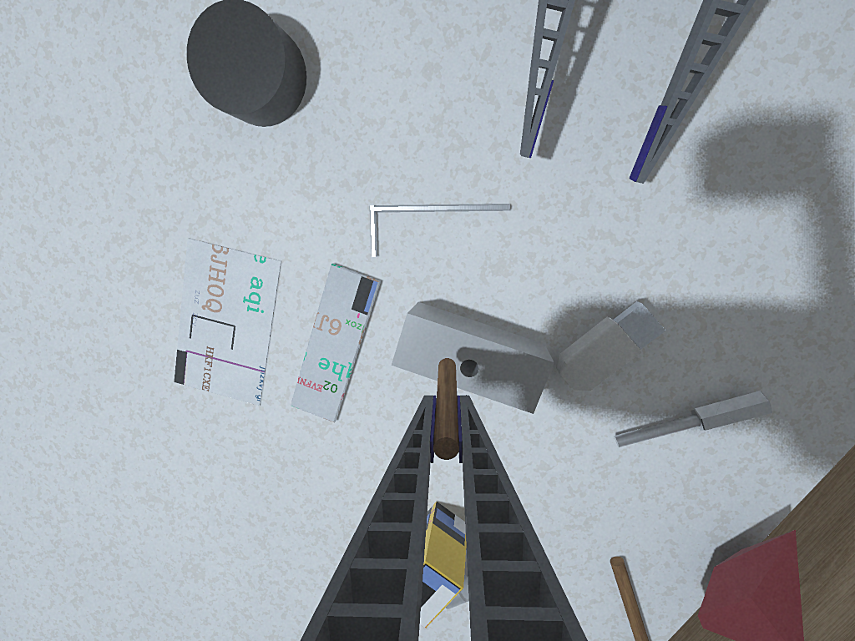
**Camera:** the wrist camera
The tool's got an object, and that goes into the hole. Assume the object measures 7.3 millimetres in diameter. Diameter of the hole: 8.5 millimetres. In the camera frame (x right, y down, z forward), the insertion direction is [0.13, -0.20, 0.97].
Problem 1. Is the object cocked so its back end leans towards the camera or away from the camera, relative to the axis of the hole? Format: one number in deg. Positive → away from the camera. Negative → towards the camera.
4

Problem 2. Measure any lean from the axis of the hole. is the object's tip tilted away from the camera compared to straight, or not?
no

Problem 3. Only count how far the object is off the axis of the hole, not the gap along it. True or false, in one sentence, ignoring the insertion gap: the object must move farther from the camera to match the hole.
True, it must move farther from the camera.

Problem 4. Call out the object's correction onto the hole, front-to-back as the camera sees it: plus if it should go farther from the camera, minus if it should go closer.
+4.2 mm
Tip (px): (447, 366)
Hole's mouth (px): (469, 368)
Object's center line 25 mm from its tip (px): (446, 392)
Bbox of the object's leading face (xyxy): [438, 358, 455, 374]
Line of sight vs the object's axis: 22 degrees
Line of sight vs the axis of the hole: 18 degrees
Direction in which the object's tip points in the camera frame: [0.04, -0.28, 0.96]
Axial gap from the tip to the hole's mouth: 16.0 mm
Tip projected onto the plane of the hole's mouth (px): (450, 355)
